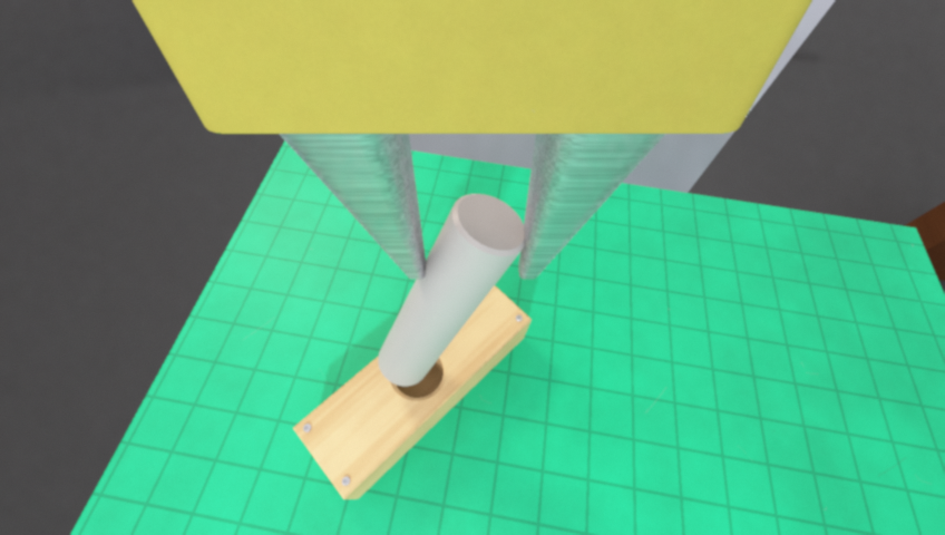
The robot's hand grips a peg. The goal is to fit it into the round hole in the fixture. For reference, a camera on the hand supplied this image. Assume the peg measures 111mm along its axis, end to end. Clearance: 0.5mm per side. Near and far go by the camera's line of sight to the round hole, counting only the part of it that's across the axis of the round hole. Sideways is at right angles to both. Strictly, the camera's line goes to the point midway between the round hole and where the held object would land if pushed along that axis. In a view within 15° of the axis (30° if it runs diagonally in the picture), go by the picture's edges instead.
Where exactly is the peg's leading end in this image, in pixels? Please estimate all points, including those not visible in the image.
[403, 362]
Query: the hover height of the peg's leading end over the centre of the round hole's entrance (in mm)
12.7 mm
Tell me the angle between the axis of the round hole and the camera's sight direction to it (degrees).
16°
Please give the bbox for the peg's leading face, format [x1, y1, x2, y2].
[380, 341, 425, 384]
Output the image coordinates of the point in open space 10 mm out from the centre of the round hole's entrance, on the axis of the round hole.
[416, 366]
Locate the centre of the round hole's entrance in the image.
[418, 371]
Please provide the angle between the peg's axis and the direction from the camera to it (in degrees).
28°
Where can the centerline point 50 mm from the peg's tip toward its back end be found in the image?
[433, 314]
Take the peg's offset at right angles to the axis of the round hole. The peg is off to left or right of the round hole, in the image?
Left
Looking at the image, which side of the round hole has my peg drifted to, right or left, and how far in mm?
Left, 5.8 mm
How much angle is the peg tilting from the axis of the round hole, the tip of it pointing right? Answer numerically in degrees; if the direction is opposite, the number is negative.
-22
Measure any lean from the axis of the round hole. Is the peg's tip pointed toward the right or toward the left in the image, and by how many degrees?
Toward the left, 22°
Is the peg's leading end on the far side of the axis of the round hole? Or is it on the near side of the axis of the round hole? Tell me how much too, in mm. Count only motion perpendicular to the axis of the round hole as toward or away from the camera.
far side, 3.8 mm
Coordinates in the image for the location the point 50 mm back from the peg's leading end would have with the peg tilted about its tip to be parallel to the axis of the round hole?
[389, 328]
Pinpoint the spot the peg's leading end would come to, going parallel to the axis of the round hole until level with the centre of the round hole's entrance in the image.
[405, 368]
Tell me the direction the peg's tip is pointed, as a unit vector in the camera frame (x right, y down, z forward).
[-0.38, 0.58, 0.72]
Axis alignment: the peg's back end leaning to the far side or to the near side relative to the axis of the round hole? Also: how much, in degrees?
far side, 1°
